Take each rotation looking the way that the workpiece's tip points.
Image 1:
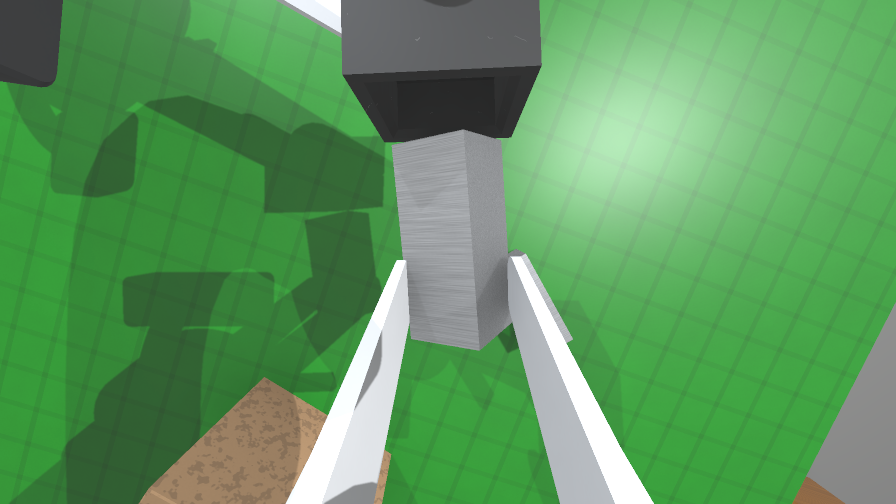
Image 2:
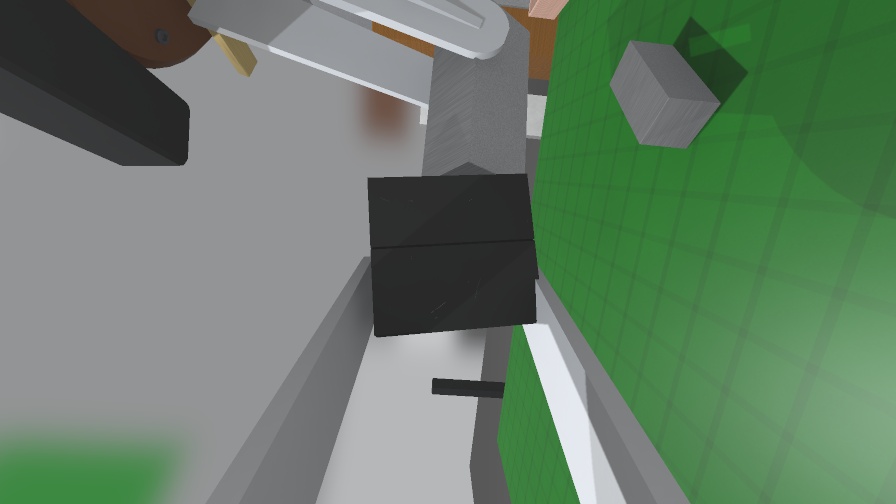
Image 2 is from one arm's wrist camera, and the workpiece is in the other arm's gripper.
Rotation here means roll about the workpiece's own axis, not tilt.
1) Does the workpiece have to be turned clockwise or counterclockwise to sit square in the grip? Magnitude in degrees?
clockwise, 30.5°

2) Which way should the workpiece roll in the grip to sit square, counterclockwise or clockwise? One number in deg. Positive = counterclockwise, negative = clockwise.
-30.5
